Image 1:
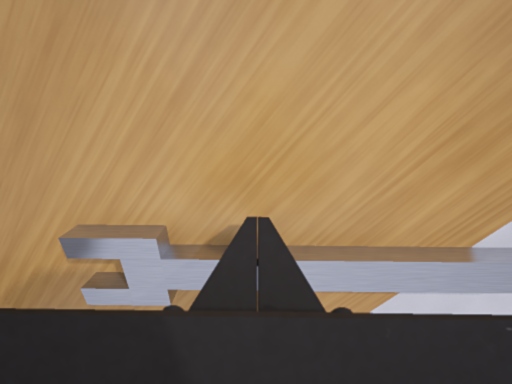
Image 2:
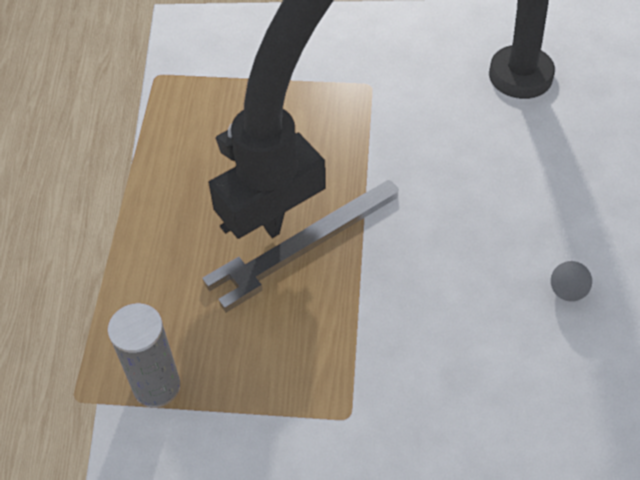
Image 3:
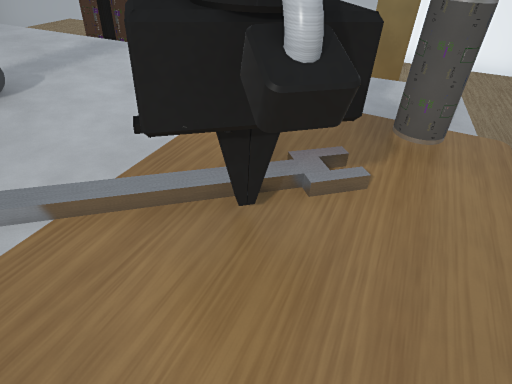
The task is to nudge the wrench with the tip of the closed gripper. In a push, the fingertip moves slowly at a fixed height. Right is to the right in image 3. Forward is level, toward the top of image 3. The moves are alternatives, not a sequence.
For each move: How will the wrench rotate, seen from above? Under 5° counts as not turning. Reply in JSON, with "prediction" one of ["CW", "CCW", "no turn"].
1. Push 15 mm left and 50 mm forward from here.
{"prediction": "CCW"}
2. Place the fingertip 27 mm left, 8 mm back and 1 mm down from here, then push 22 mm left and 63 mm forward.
{"prediction": "CW"}
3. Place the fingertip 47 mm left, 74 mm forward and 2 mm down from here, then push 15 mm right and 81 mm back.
{"prediction": "CCW"}
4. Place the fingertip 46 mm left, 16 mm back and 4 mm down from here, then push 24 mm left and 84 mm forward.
{"prediction": "CW"}
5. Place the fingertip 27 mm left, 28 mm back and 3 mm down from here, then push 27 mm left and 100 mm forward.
{"prediction": "CW"}
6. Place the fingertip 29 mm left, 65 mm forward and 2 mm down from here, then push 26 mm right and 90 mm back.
{"prediction": "CW"}
